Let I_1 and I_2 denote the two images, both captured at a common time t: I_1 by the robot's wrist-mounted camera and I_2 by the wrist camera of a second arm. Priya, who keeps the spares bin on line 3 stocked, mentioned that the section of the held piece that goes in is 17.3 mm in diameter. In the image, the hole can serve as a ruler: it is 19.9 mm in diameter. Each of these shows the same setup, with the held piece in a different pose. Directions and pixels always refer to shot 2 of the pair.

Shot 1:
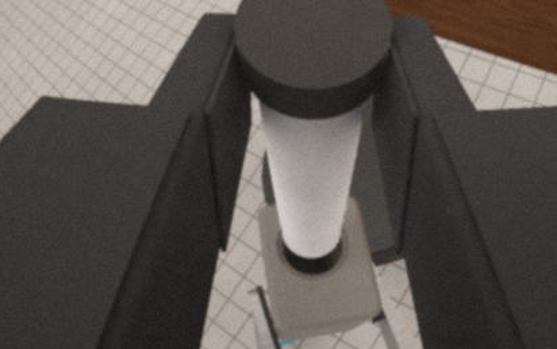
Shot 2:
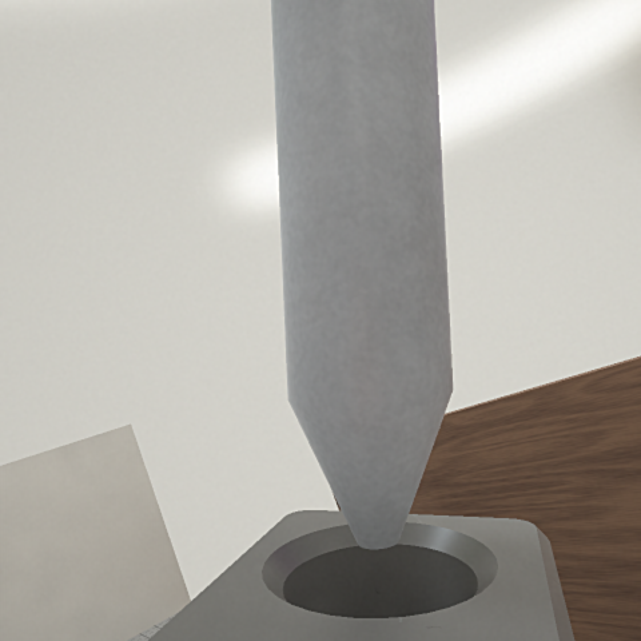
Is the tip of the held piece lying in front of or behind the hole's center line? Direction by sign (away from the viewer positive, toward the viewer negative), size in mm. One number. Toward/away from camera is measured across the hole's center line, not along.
0.7
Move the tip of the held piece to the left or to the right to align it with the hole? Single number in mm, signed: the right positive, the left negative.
0.4
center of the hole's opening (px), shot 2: (381,560)
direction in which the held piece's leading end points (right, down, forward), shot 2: [0.05, 1.00, -0.02]

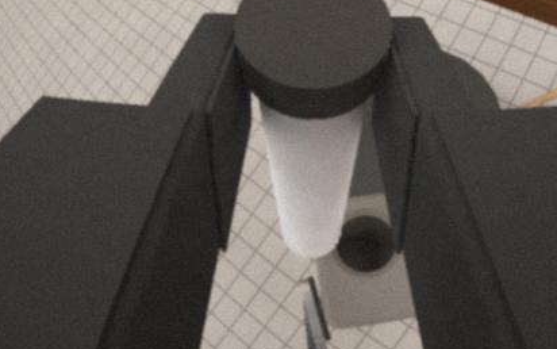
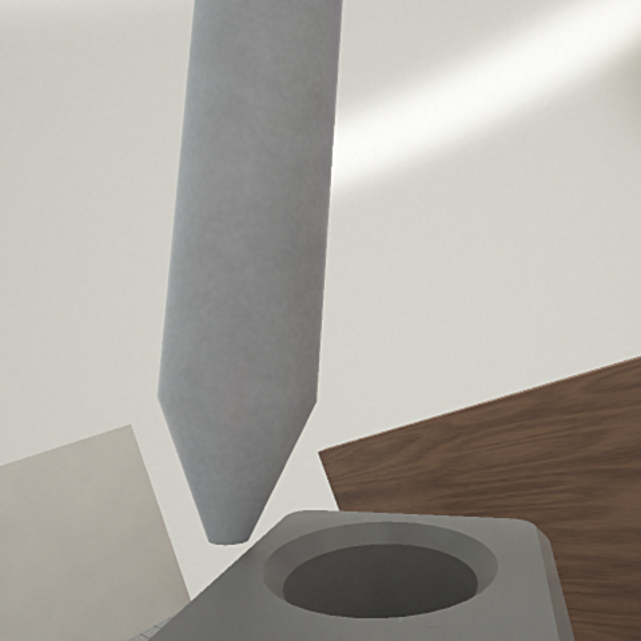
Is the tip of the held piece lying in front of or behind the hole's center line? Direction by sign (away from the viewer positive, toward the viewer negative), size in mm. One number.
8.0
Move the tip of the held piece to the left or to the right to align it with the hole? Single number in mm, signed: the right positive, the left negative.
16.1
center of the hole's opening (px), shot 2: (381,560)
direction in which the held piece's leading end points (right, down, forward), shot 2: [-0.04, 0.99, -0.11]

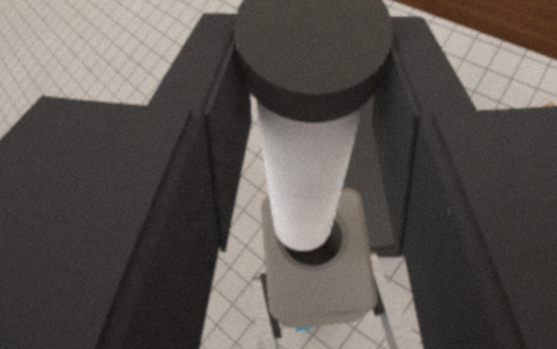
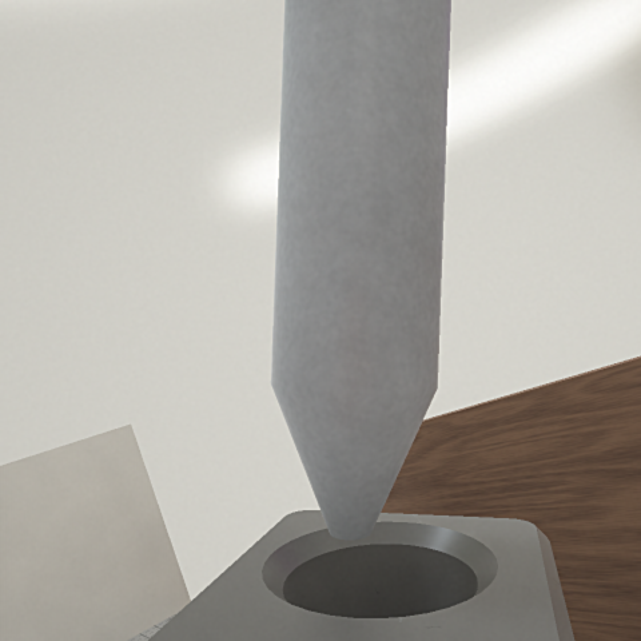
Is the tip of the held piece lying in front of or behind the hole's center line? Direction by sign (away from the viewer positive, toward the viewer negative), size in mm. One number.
1.0
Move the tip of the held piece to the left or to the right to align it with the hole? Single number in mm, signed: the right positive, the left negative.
3.3
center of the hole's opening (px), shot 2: (381,560)
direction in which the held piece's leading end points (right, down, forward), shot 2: [-0.04, 1.00, 0.00]

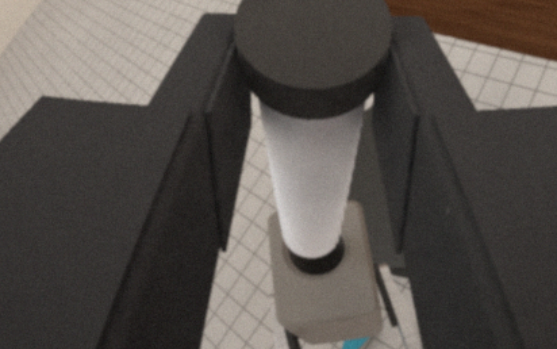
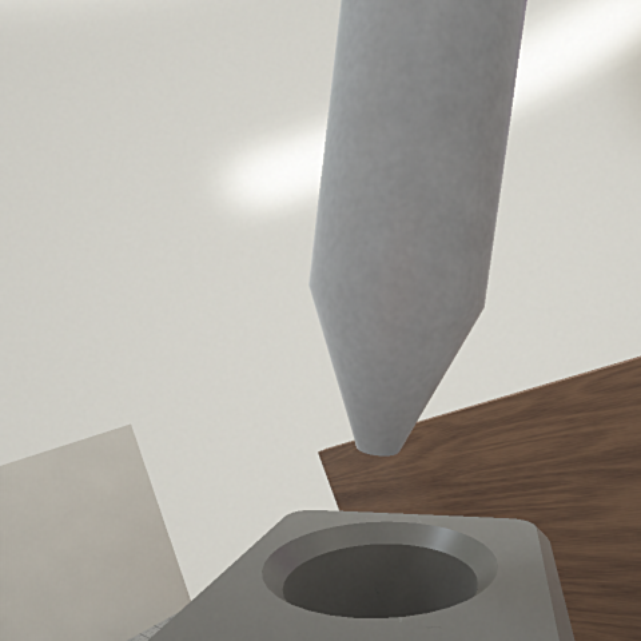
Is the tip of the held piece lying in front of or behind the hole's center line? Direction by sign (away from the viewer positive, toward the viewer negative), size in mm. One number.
-1.8
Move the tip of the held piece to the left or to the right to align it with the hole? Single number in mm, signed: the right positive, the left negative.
0.5
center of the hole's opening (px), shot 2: (381,560)
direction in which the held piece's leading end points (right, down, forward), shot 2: [-0.13, 0.99, 0.08]
